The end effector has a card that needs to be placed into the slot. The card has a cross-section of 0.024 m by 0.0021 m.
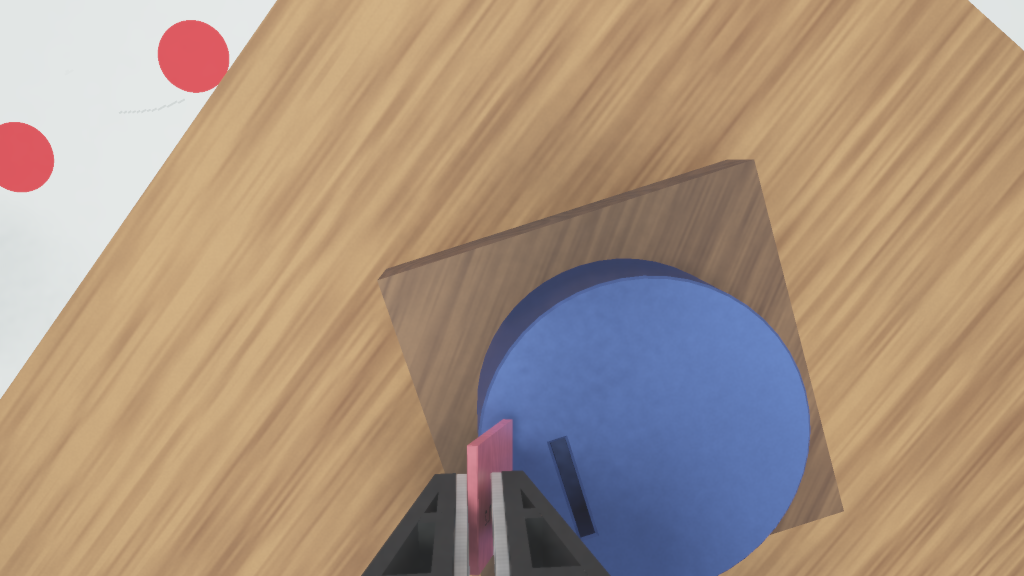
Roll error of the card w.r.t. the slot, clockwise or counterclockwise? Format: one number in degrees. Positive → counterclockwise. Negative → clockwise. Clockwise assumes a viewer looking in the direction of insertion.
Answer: -16
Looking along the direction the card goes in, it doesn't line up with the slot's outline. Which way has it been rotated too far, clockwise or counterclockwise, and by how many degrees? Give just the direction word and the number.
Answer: clockwise 16
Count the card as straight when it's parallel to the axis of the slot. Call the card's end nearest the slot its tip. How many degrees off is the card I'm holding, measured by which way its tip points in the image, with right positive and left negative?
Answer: 12°
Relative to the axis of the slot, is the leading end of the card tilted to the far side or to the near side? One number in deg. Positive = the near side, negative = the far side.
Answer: -13
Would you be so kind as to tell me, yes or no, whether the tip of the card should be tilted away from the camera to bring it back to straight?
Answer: No
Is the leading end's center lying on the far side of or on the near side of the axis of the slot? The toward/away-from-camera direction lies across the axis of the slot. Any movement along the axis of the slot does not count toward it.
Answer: Near side
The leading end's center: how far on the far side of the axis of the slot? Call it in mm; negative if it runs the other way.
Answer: -12
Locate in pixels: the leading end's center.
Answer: (508, 472)
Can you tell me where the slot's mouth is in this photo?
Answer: (573, 489)
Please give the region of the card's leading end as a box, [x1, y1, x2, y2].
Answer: [503, 419, 513, 525]
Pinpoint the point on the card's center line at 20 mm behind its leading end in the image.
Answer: (487, 494)
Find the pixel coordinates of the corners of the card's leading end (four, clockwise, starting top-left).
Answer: (503, 419), (512, 419), (513, 525), (504, 525)
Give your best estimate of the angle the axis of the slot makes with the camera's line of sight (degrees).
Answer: 25
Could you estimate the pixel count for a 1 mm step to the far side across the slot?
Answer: 3.9
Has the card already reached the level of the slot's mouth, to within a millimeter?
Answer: No
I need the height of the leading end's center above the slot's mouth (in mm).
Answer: 9
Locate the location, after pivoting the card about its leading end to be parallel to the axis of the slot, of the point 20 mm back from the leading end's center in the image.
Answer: (513, 512)
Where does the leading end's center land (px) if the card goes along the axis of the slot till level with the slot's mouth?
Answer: (506, 457)
